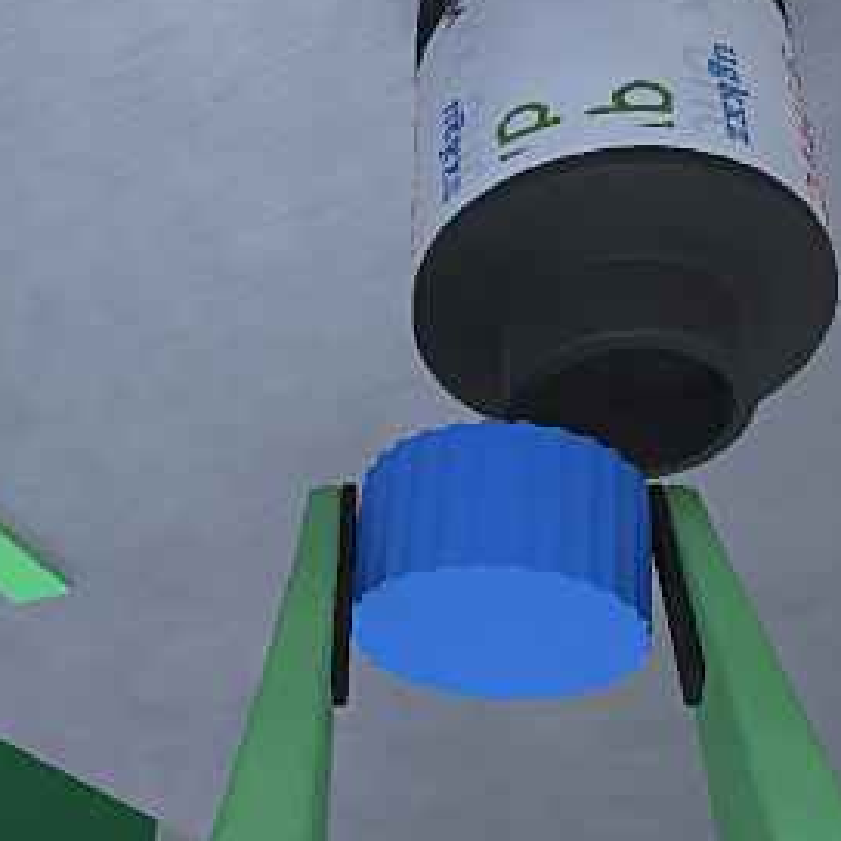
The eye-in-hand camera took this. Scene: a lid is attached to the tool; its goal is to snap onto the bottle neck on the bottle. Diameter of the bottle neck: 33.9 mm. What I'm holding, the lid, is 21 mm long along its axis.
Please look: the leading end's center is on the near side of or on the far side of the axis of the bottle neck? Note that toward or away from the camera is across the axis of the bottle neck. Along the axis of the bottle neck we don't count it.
Far side
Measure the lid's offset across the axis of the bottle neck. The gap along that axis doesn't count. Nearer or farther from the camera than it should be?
farther
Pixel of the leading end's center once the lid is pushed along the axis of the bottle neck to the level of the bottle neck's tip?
(504, 455)
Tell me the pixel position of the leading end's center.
(505, 502)
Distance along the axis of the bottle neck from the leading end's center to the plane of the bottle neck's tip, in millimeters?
7.9 mm
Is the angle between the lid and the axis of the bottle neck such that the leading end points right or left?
Right
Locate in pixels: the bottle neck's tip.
(630, 414)
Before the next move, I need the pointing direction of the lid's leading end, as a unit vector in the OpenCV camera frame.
[0.08, -0.85, 0.51]
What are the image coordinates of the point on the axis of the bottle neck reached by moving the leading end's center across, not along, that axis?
(634, 462)
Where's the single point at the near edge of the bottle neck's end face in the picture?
(630, 336)
